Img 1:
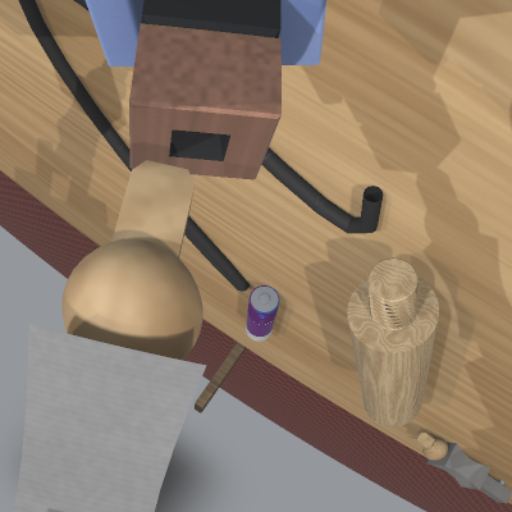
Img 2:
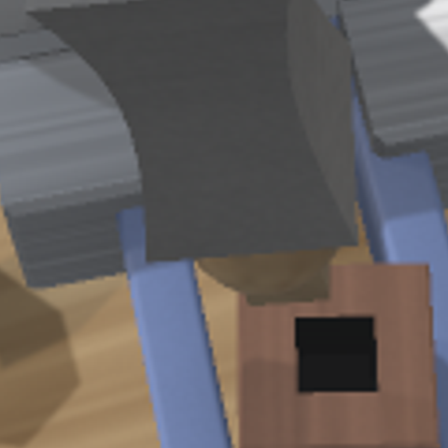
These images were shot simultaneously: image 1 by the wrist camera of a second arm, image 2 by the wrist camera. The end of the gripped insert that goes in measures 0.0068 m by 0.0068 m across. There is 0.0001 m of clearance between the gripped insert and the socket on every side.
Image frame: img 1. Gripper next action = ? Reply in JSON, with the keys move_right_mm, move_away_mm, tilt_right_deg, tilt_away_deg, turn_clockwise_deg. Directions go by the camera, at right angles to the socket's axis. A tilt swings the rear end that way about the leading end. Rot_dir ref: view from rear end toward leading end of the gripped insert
{"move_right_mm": 3.6, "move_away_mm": 4.8, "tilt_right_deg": 9, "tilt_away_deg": 5, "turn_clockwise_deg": 0}
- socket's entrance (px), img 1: [198, 146]
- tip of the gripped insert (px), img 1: [166, 175]
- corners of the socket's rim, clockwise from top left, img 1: [172, 129], [230, 135], [223, 161], [169, 156]
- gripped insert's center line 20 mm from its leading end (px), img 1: [123, 348]
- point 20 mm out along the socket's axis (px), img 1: [190, 306]
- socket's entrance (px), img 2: [336, 354]
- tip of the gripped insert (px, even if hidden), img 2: [292, 277]
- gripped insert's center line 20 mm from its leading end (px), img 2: [254, 163]
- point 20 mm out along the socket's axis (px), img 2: [344, 267]
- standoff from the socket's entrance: 6.5 mm
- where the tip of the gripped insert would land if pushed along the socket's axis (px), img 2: [292, 305]
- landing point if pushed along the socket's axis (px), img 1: [170, 124]
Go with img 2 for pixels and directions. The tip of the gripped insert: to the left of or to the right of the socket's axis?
left
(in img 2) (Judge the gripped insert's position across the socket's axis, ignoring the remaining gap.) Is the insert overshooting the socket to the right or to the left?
left
